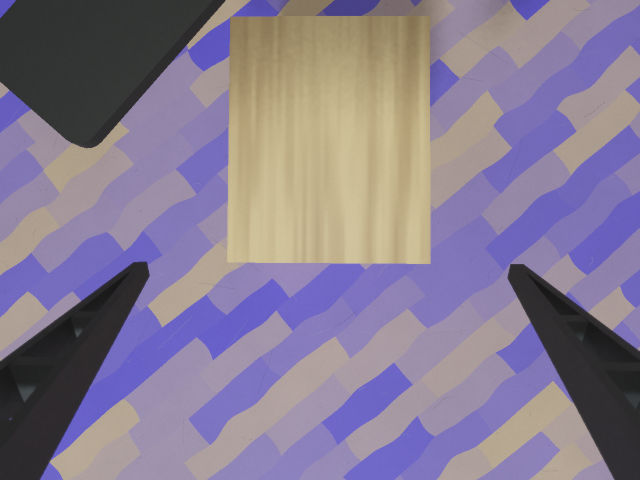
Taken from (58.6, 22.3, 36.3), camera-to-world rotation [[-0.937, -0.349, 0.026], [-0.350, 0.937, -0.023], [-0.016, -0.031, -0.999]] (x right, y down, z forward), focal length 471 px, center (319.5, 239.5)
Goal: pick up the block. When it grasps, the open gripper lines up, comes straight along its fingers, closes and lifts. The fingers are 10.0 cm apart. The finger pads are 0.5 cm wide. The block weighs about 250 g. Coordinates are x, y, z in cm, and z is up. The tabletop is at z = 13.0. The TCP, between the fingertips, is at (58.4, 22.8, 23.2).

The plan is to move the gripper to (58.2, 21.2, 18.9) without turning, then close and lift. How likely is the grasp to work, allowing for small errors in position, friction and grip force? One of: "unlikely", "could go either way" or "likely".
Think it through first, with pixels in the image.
Open fingertips: (212, 227) and (484, 228)
Their height above the table: 5.9 cm
Way in: clear.
The fingers overlap it by 2.9 cm from their tips.
Width at the pads: 6.4 cm
Once gripped, the pads press on it head-on.
Weight: about 250 g
Center of mass: (328, 164)
The pads can hold that.
Answer: likely

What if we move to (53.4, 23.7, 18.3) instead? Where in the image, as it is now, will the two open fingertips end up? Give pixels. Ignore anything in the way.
(310, 335) and (575, 337)

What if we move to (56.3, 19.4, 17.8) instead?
(279, 203) and (535, 204)

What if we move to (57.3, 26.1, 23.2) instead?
(143, 397) and (506, 401)

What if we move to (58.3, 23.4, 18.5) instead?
(191, 281) and (457, 282)

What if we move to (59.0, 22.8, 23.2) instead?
(129, 261) and (489, 263)

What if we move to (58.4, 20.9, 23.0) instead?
(173, 208) and (528, 210)

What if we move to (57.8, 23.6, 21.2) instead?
(180, 298) and (495, 301)
